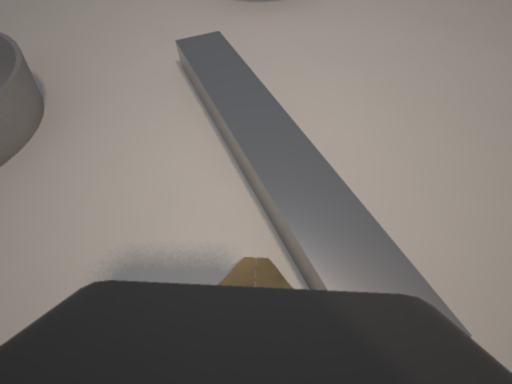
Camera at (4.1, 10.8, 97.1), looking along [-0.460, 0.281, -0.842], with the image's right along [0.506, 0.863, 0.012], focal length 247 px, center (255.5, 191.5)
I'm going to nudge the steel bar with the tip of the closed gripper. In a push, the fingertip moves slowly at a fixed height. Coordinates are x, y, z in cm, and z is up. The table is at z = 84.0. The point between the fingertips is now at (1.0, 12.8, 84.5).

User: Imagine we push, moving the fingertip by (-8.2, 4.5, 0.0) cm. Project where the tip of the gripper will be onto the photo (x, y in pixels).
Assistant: (252, 132)

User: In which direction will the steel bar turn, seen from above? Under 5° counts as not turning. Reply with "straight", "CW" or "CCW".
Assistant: straight
